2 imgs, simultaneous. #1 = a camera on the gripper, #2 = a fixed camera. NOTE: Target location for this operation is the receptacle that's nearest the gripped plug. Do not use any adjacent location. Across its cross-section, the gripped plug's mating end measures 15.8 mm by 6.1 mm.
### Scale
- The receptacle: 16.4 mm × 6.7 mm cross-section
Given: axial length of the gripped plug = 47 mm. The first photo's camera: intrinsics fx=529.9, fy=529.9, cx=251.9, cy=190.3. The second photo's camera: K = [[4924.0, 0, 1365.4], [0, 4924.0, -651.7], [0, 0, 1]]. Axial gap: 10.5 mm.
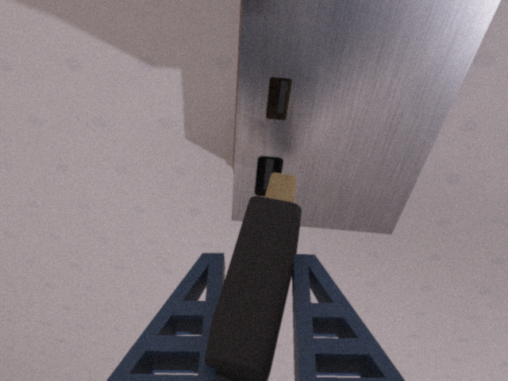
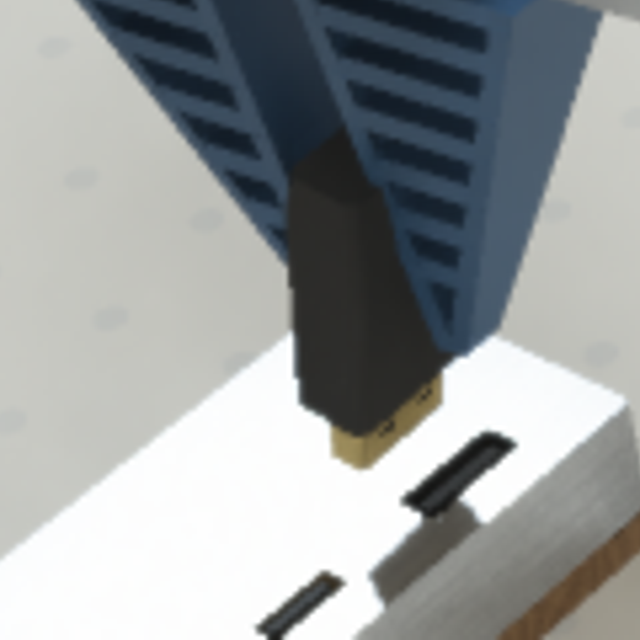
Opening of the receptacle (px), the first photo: [268, 177]
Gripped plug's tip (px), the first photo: [282, 193]
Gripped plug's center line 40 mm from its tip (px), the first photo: [243, 347]
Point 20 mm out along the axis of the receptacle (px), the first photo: [264, 239]
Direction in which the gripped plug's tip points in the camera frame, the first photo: [0.23, -0.77, 0.60]
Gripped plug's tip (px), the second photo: [388, 428]
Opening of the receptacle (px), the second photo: [459, 472]
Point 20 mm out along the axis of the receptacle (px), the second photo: [431, 349]
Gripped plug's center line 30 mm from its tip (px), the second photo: [380, 250]
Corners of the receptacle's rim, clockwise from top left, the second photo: [394, 502], [486, 425], [524, 443], [432, 521]
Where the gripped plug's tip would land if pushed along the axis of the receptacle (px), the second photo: [403, 493]
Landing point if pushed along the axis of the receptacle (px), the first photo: [284, 162]
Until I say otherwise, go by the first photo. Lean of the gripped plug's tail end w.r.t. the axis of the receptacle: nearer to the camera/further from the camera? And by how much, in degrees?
Further, 1°
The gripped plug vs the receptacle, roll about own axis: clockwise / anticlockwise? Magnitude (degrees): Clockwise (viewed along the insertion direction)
Anticlockwise, 4°
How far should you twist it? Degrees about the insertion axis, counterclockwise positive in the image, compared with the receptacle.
-4
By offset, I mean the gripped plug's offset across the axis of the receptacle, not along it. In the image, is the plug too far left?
No
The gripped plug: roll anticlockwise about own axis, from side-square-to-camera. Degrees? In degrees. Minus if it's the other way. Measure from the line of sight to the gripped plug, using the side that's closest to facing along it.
+7
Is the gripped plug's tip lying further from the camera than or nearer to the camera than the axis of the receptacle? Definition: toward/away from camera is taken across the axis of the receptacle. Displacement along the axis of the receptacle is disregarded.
Nearer
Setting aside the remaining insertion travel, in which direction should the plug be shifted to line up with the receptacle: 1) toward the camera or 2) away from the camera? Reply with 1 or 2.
2
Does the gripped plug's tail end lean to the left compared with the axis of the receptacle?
Yes
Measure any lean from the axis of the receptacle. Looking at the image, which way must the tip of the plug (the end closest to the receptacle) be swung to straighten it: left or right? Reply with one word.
left
